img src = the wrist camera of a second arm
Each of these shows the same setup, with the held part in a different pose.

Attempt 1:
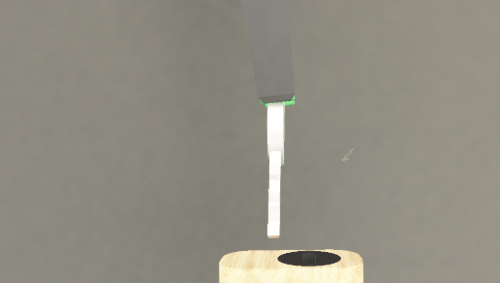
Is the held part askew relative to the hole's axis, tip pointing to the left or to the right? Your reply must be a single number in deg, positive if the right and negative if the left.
-1
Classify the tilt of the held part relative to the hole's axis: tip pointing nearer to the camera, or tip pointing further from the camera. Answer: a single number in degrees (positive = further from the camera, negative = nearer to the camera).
-25
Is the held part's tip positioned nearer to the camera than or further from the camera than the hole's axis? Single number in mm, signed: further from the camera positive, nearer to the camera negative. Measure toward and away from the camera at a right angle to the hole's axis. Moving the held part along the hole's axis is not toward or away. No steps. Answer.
-2.4
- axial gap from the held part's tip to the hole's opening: 5.4 mm

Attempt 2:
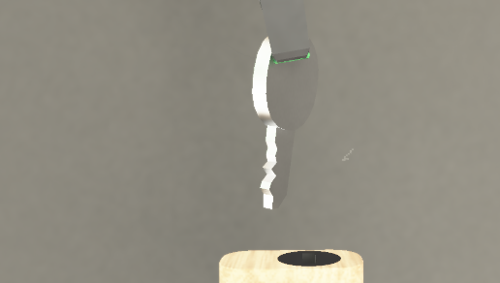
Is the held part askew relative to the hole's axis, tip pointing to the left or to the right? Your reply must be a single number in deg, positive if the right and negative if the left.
-8
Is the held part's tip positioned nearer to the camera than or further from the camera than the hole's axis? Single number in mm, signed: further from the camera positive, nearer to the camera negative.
+2.0
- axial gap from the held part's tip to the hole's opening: 11.2 mm

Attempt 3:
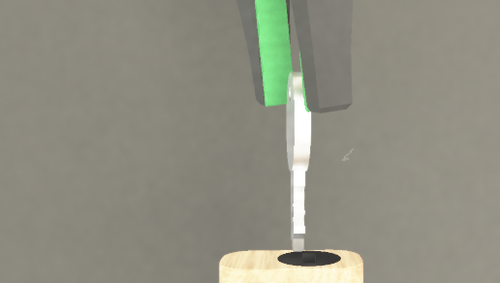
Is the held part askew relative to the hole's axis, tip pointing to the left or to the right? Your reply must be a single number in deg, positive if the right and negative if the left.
0
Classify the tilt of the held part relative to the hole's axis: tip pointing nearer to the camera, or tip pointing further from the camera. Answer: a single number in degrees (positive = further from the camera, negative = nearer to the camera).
0
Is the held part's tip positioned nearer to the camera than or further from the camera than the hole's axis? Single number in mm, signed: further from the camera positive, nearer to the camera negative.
+2.5
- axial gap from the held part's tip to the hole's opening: 1.3 mm

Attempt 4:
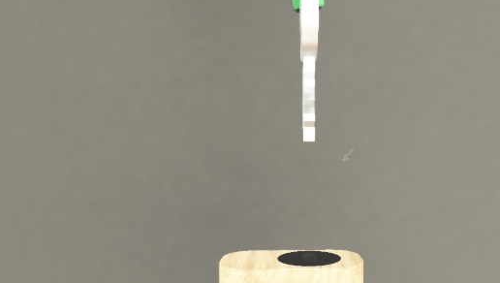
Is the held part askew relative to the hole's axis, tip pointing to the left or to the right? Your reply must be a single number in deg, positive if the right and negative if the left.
0
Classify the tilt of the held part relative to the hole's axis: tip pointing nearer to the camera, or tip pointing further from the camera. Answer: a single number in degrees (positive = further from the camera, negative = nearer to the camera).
0
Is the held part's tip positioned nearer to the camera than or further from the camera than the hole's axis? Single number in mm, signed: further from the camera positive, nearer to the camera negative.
0.0
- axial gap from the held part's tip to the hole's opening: 26.7 mm

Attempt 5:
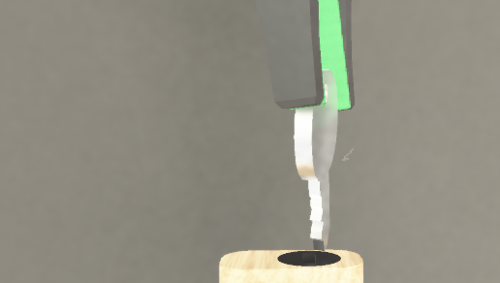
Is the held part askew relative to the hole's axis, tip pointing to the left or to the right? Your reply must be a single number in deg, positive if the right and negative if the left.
+1
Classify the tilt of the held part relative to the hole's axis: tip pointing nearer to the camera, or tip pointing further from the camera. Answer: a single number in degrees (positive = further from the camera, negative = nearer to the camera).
+20
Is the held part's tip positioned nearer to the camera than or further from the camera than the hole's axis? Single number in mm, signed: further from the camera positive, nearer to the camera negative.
+0.2
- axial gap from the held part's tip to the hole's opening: 2.4 mm

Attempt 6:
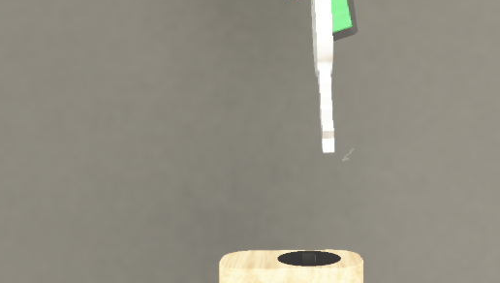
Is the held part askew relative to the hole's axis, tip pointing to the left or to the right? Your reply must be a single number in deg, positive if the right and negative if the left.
+3
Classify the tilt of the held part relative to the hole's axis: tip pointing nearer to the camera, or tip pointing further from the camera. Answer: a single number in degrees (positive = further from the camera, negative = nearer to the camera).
-7
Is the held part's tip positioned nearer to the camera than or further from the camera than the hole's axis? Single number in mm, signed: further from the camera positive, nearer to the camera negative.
+0.2
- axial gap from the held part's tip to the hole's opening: 23.9 mm

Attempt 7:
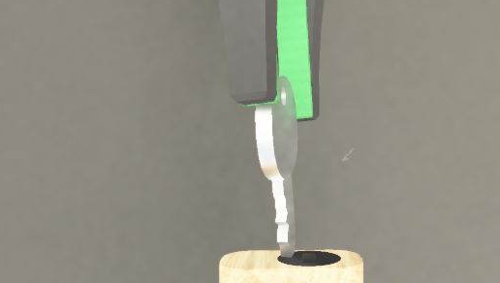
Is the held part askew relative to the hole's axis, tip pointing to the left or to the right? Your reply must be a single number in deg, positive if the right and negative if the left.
+4
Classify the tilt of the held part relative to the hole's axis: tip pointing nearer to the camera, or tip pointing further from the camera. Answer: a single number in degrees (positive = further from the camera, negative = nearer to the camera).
+7
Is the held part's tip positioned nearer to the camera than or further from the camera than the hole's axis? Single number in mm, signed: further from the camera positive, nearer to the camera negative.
+1.7
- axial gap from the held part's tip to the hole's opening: 0.4 mm

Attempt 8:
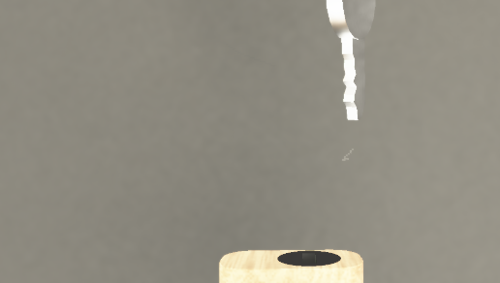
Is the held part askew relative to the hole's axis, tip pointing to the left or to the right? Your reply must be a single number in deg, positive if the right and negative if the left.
+1
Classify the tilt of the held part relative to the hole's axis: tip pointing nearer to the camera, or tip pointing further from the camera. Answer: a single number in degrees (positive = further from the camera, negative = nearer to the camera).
+12
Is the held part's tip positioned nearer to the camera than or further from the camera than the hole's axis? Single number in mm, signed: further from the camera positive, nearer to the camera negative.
+1.0
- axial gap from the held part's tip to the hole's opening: 31.6 mm
